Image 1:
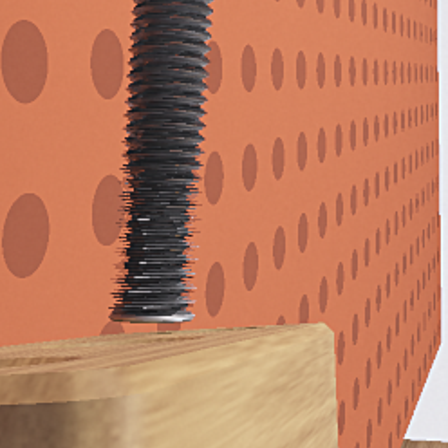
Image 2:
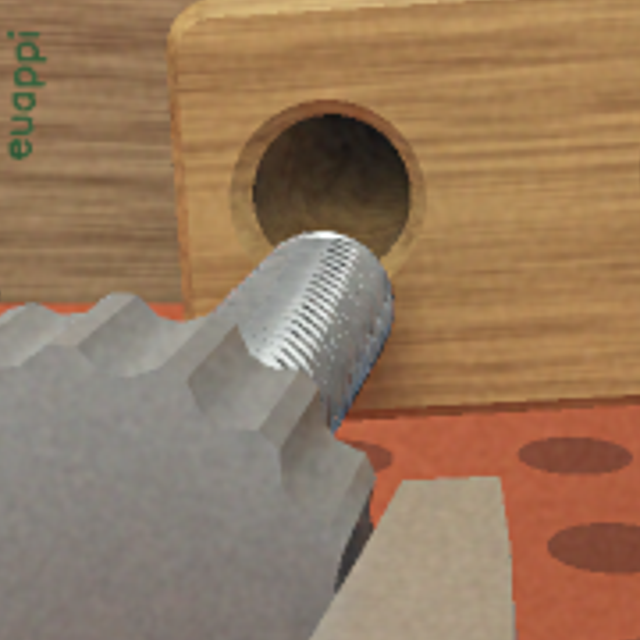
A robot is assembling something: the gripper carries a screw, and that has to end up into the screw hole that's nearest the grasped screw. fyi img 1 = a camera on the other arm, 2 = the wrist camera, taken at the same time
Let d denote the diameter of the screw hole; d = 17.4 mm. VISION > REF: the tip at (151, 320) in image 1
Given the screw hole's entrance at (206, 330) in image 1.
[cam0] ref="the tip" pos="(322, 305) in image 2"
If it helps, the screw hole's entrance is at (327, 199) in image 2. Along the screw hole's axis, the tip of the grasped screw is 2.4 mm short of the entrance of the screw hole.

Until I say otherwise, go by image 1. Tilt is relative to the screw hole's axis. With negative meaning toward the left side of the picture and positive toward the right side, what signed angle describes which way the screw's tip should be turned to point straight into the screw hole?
+4°
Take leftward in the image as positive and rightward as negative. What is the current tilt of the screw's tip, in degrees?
4°
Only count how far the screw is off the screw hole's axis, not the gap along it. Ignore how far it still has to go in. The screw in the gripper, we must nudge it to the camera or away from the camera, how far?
To the camera, 3.5 mm.
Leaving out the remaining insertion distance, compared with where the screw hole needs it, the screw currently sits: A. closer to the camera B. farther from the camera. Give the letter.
B
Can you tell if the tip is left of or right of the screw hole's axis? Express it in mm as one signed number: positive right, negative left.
-9.9
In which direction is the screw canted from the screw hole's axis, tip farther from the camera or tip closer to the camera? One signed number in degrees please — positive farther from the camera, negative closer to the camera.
4
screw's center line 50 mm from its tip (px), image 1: (169, 56)
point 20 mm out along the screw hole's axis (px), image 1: (206, 220)
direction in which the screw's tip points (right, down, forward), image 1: [-0.02, 0.98, -0.19]
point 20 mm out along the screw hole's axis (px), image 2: (279, 256)
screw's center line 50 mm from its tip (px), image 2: (203, 465)
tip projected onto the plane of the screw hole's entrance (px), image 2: (328, 298)
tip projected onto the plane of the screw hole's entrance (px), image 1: (151, 333)
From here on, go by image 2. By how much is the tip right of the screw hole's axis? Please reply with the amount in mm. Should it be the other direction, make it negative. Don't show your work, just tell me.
0.1
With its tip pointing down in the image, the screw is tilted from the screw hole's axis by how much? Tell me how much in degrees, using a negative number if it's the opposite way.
5
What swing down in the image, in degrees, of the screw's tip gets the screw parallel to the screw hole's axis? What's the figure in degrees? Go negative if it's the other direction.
-5
